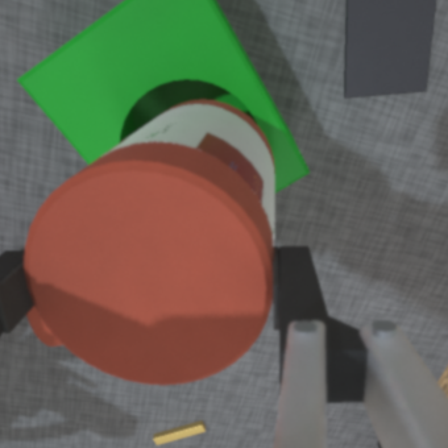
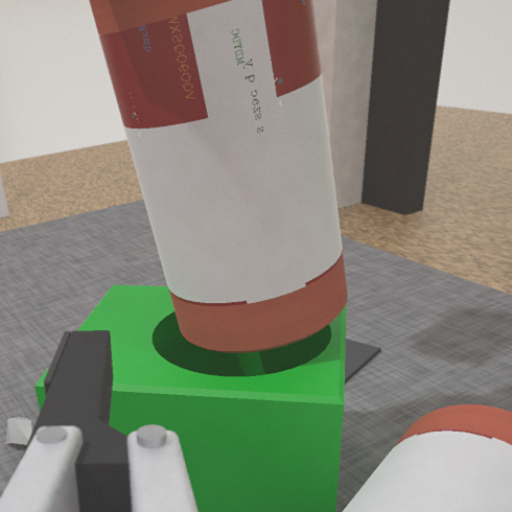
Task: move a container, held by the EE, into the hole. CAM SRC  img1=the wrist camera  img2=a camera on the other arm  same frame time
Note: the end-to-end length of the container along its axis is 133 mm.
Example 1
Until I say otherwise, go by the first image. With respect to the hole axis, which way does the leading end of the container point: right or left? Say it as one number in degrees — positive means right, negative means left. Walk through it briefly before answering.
Leading end at (208, 170)
50 mm back along its center line: (193, 199)
If it were straight, that would be at (209, 213)
The difference has a component of 16.1 px left
At about 2.47 px/mm, that's 16.1 / 2.47 = 6.5 mm
Its rear end leans asin(6.5 / 50) = 7° that way, so its leading end points right
Answer: 7
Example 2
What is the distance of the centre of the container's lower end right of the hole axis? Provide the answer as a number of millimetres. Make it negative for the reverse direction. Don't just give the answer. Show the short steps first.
Leading end at (208, 170), hole at (193, 155)
Gap along the axis ≈ 7.3 mm
Pushed straight in, it lands at (207, 165)
Its miss has a component of 14.9 px right
Scale that way ≈ 2.02 px/mm
Offset = 14.9 / 2.02 = 7.4 mm
Answer: 7.4
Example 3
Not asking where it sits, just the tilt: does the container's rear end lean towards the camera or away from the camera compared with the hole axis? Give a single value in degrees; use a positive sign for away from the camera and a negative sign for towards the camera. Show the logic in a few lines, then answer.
Leading end at (208, 170)
50 mm back along its center line: (193, 199)
If it were straight, that would be at (209, 213)
The difference has a component of 13.1 px towards the camera
At about 2.27 px/mm, that's 13.1 / 2.27 = 5.8 mm
Its rear end leans asin(5.8 / 50) = 7° that way, so its leading end points away from the camera
Answer: -7
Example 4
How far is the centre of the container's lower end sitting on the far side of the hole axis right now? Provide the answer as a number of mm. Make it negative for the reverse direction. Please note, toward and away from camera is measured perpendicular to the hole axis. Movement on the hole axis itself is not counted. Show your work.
The first image: leading end at (208, 170), hole at (193, 155)
The second image: leading end at (262, 312), hole at (240, 331)
Let g be the gap along the axis, d the offset away from the first image's camera, and s the offset to the right in the first image
s ≈ 7.4 mm
In the first image it looks 6.7 mm out along the axis: 0.32 g + 0.95 d - 0.04 s = 6.7
In the second image it looks 7.4 mm out along the axis: 0.89 g - 0.31 d + 0.32 s = 7.4
Solving: g = 7.4 mm, d = 4.9 mm
Answer: 4.9
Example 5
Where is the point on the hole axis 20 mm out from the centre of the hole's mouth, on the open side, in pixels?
(192, 169)
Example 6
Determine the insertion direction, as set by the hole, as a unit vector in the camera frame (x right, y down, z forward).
[-0.12, -0.57, 0.81]
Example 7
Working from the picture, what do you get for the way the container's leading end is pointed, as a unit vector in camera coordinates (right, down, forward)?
[0.00, -0.46, 0.89]
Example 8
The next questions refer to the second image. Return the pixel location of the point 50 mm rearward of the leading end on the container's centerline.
(237, 185)
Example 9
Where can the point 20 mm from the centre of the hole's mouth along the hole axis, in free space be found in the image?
(239, 284)
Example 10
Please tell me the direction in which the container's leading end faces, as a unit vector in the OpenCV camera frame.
[0.24, 0.82, 0.52]
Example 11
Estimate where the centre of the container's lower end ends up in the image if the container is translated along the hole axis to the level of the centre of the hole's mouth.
(262, 328)
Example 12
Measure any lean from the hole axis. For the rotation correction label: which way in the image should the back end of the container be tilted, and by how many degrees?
Right, 10°
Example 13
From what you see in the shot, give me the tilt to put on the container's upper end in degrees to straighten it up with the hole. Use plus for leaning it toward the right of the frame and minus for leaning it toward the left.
10°
